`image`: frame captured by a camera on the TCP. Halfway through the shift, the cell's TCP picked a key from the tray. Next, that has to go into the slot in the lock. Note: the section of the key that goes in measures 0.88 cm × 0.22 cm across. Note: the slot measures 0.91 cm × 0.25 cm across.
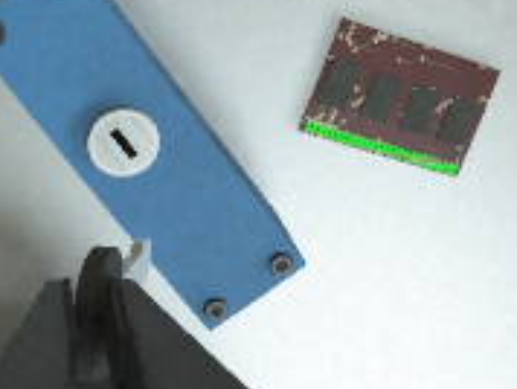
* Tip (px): [145, 252]
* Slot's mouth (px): [123, 143]
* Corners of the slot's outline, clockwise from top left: [108, 133], [117, 127], [138, 154], [130, 160]
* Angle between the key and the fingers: 20°
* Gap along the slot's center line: 57.1 mm
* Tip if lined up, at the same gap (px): [146, 237]
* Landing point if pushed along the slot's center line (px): [123, 156]
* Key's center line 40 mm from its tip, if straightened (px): [169, 357]

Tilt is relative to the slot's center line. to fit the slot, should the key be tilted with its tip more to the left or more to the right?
left

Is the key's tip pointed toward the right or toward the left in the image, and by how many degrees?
Toward the right, 14°

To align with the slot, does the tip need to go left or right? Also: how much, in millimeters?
Right, 0.8 mm

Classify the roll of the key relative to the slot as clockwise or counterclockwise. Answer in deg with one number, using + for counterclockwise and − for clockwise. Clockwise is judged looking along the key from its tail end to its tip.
-37

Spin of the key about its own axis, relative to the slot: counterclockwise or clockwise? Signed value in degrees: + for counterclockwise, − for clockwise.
-37

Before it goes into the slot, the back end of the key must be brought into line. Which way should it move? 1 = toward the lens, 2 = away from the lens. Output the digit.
2

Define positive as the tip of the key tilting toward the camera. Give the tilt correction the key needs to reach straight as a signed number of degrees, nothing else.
13

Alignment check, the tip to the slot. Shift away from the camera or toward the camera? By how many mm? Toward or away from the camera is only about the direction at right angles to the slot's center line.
Toward, 3.3 mm
